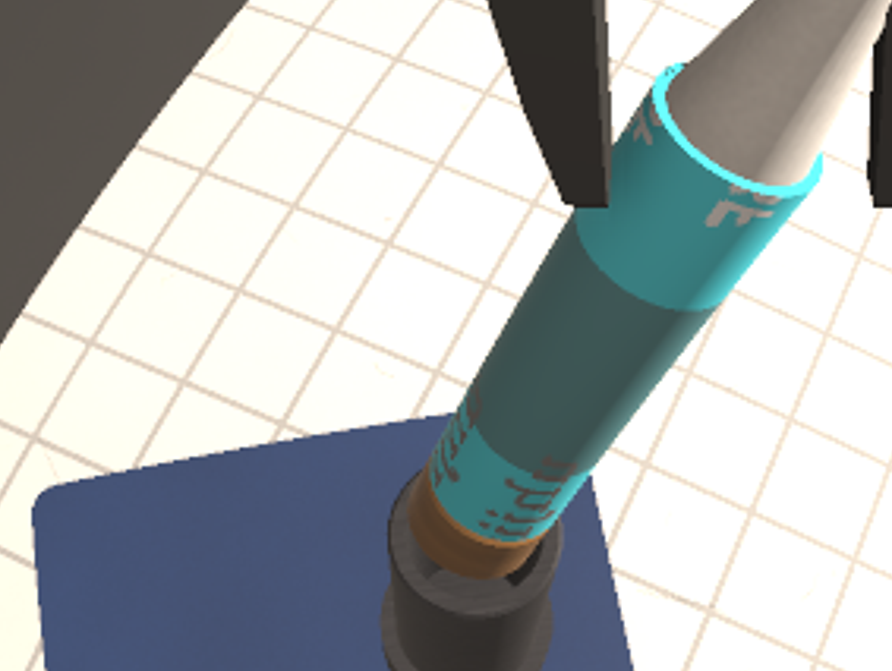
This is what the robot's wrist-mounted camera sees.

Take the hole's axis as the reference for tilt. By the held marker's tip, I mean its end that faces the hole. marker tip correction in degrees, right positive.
16

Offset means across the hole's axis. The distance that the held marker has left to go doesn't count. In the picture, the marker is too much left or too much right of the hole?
Too much left

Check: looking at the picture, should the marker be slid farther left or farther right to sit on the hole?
Farther right

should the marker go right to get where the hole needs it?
yes

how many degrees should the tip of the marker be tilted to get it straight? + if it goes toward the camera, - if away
-14°
